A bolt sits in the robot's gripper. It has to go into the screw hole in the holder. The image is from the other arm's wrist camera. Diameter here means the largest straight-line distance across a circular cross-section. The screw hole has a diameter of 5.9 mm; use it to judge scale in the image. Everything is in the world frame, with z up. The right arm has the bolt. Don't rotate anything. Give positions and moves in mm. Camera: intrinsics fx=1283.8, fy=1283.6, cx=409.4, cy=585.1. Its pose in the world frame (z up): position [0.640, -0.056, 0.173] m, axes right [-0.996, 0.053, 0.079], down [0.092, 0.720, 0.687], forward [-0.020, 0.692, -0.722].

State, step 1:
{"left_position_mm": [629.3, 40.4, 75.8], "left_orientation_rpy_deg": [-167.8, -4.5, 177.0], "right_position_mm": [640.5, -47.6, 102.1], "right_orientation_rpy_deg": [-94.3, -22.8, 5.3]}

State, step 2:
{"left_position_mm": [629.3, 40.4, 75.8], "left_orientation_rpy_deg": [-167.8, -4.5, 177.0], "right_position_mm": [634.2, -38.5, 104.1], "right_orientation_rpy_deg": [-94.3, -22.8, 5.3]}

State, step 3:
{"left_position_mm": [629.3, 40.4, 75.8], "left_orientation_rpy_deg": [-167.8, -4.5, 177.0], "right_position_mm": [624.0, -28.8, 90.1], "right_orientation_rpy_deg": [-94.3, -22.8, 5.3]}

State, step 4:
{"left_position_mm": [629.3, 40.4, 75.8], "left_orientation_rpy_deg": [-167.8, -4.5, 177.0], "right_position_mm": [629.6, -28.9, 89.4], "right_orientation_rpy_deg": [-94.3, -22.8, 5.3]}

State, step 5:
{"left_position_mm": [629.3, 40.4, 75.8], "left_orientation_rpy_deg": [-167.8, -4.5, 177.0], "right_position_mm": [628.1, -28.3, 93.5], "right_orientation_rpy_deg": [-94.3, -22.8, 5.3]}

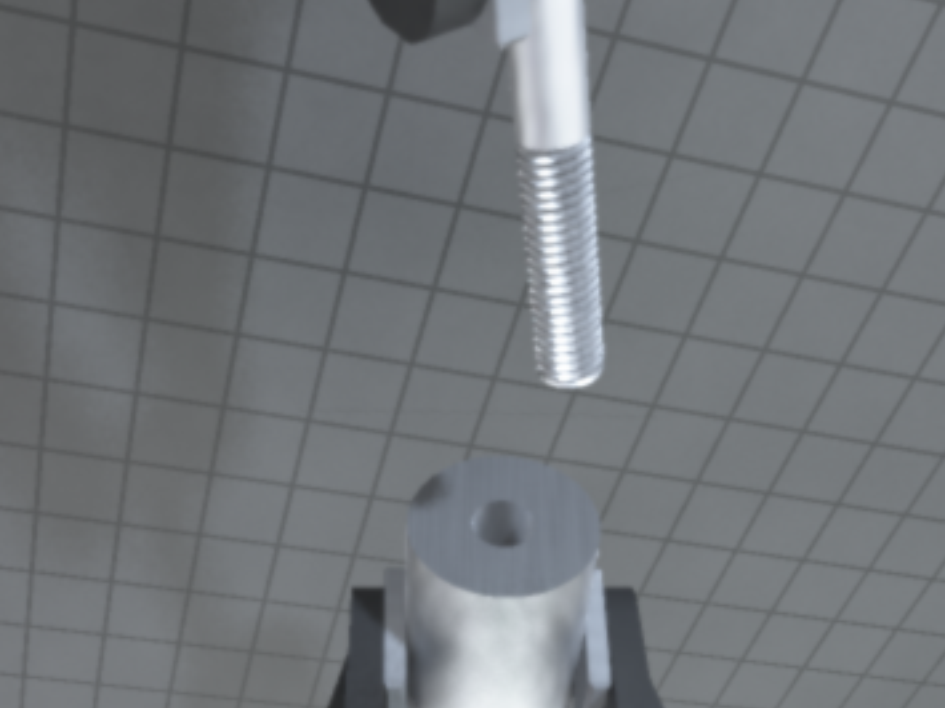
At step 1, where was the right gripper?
[640.5, -47.6, 102.1]
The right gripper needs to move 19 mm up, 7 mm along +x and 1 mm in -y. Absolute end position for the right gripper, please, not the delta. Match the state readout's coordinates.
[635.1, -29.3, 112.5]
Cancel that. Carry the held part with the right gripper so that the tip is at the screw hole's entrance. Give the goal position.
[631.9, -5.2, 83.8]
